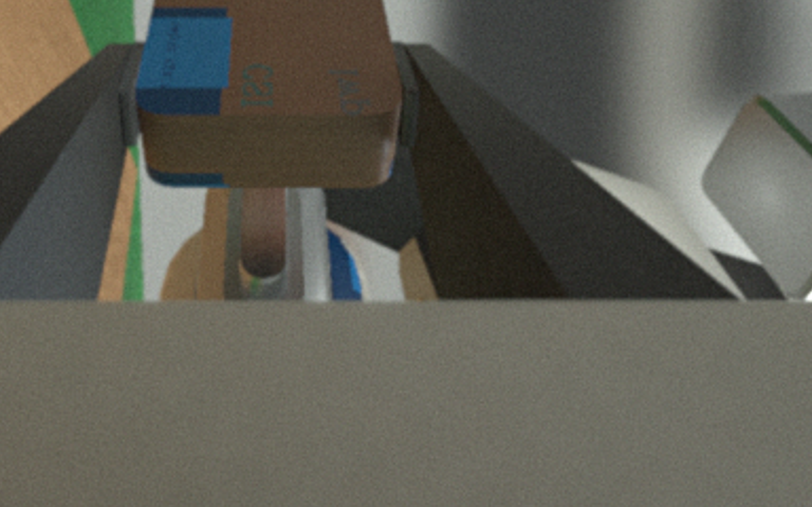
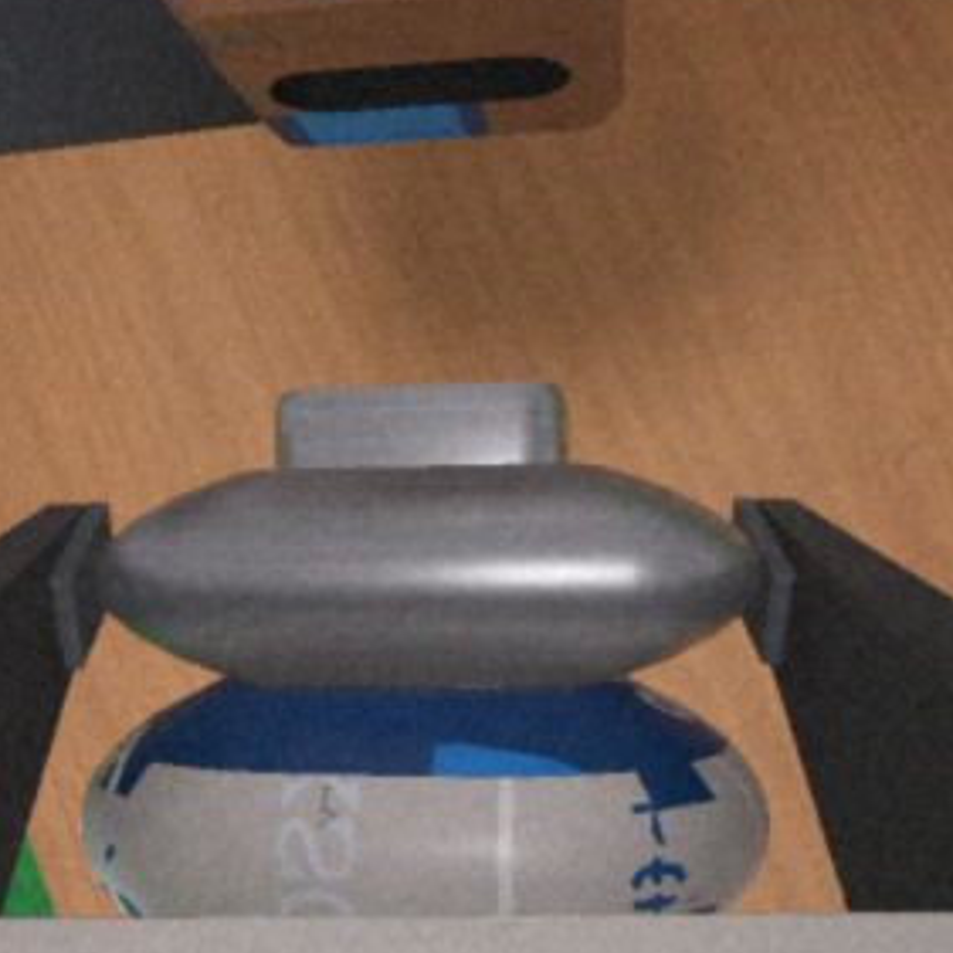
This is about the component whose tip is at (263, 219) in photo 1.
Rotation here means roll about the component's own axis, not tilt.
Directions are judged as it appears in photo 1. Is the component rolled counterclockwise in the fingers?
No
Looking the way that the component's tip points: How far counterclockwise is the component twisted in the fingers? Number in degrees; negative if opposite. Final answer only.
+9
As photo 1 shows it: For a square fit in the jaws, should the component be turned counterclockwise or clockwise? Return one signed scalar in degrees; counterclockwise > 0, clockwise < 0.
+9
